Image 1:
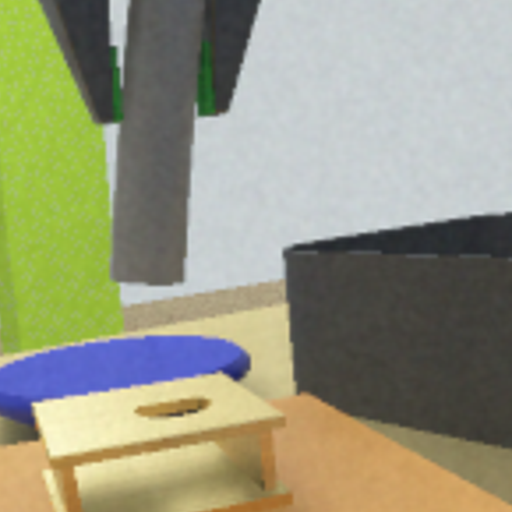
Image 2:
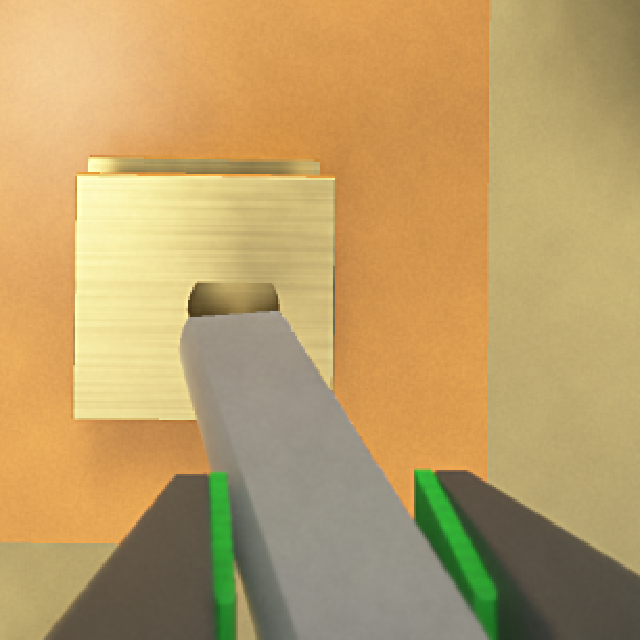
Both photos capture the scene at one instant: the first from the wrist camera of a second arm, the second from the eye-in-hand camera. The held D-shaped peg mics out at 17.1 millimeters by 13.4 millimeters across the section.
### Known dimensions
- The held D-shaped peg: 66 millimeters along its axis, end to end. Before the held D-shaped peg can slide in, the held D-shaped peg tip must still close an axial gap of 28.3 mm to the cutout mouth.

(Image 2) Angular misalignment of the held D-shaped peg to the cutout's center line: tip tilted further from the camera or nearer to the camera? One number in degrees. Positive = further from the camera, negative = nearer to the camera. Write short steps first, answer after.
If it were straight, the held D-shaped peg would be seen about 24° from end-on
It's seen about 28° from end-on
Its tail end leans 28 - 24 = 4° further from the camera, so its tip points nearer to the camera
Answer: -4

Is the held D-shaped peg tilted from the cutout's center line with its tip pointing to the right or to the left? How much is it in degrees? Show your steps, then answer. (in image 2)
Tip at (235, 345)
30 mm back along its center line: (291, 472)
If it were straight, that would be at (250, 465)
The difference has a component of 39.1 px to the right
At about 9.05 px/mm, that's 39.1 / 9.05 = 4.3 mm
Its tail end leans asin(4.3 / 30) = 8° that way, so its tip points to the left
Answer: 8° left

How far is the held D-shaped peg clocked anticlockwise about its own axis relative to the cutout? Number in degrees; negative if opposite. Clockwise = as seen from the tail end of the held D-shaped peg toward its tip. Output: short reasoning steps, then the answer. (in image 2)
Across its tip, its midline runs from (179, 350) to (289, 341)
Matched to the cutout, that would run from (179, 349) to (289, 342)
So it's rolled about 2° anticlockwise
Answer: 2

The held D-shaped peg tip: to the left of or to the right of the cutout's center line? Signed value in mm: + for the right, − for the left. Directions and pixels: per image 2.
-0.6

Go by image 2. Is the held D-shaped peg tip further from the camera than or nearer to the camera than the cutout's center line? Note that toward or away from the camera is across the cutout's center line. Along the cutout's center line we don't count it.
nearer

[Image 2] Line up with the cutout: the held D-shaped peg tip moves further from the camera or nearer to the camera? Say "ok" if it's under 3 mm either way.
further
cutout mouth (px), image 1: (172, 406)
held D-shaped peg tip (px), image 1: (147, 280)
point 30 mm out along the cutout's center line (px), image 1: (157, 274)
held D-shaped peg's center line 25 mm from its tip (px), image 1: (153, 168)
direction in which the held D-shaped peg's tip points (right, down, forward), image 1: [-0.07, 0.99, 0.14]
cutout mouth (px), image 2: (233, 309)
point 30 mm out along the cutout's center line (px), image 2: (245, 388)
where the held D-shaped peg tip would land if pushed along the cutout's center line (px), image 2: (226, 280)
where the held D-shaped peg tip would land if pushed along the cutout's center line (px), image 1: (161, 402)
